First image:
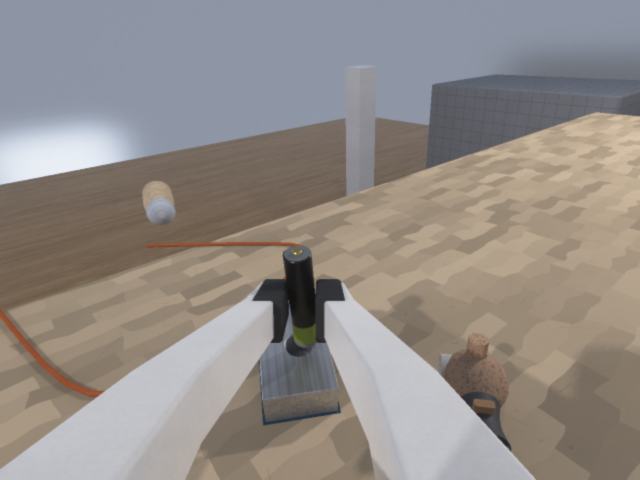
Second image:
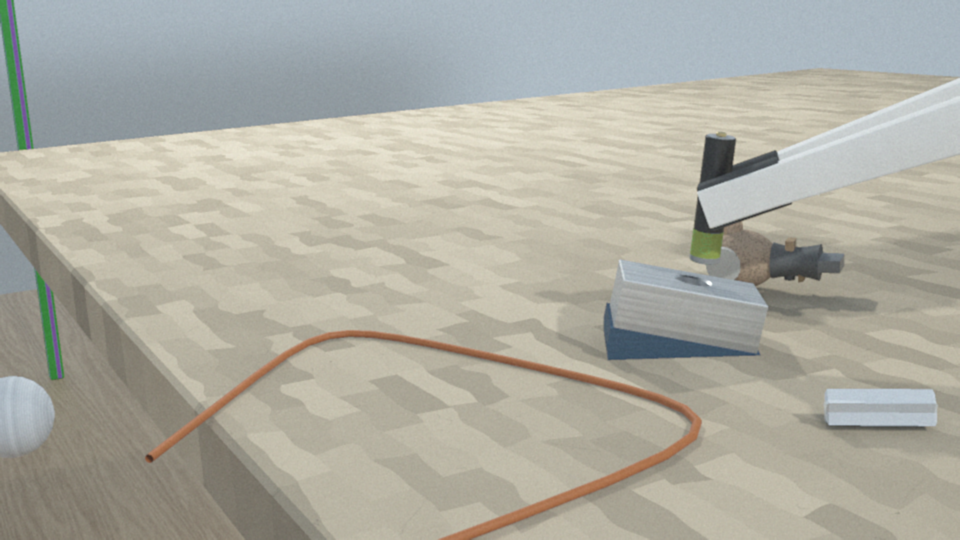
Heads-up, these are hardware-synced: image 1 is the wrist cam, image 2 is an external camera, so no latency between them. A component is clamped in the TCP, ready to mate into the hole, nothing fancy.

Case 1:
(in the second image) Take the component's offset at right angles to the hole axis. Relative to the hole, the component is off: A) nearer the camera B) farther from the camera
B
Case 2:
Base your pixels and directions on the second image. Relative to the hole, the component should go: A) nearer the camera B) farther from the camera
A
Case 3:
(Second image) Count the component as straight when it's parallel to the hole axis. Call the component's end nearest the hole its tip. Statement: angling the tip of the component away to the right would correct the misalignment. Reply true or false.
false
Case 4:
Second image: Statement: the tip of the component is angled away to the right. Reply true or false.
true
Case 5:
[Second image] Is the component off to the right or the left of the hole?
It's off to the right.
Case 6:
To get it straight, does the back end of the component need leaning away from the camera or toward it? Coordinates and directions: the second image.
Away from the camera
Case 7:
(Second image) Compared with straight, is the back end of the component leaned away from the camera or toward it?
Toward the camera
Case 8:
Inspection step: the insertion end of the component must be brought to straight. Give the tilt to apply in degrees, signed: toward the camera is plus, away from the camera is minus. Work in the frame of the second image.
3.5°
